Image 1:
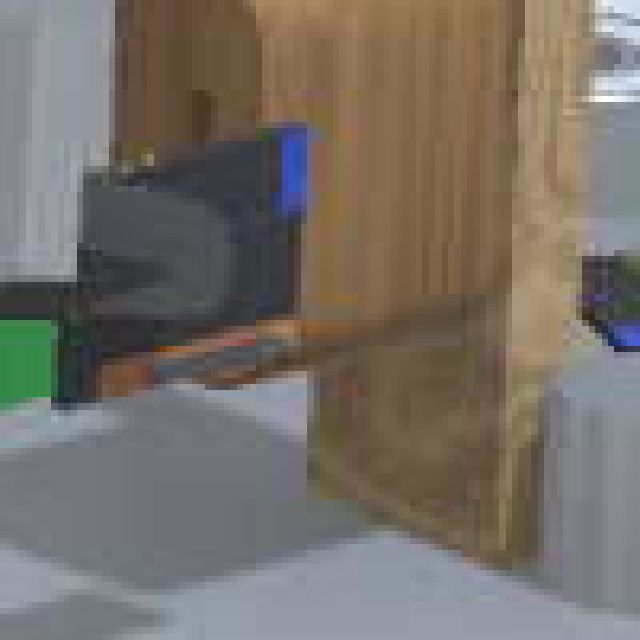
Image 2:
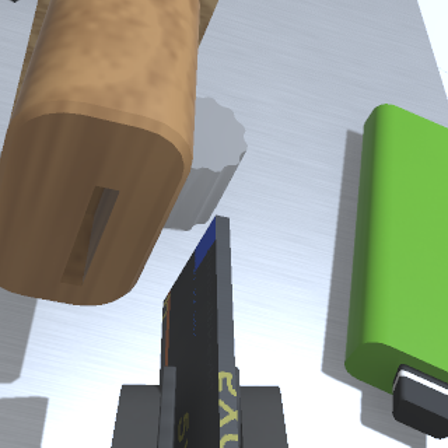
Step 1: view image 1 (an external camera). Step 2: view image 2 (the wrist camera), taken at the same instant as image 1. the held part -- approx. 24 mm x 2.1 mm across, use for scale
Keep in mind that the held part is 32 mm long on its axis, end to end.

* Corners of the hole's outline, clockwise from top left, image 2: (95, 185), (119, 190), (81, 286), (59, 282)
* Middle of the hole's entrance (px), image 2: (88, 239)
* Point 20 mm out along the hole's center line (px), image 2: (61, 386)
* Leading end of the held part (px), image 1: (295, 235)
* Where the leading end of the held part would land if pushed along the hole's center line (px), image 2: (194, 254)
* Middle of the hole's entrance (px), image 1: (197, 208)
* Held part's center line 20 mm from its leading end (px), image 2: (193, 411)
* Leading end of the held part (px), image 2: (194, 261)

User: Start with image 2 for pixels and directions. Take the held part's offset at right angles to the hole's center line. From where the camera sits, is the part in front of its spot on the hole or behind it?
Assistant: behind

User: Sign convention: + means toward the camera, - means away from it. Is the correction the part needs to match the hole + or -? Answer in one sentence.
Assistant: The correction is +.

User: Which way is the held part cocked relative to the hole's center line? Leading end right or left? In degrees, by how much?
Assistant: Left, 2°

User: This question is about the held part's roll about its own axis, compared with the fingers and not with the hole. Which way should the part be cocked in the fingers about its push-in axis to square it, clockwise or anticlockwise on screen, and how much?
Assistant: anticlockwise, 19°
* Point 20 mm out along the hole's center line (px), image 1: (52, 241)

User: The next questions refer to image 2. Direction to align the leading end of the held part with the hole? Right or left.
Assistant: Left

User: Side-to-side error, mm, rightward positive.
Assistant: 16.1 mm
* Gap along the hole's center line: 1.0 mm
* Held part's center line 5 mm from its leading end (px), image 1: (260, 244)
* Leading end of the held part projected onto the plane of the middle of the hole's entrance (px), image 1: (303, 233)

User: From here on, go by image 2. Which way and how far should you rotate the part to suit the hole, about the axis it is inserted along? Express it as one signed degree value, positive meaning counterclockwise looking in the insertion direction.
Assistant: +2°
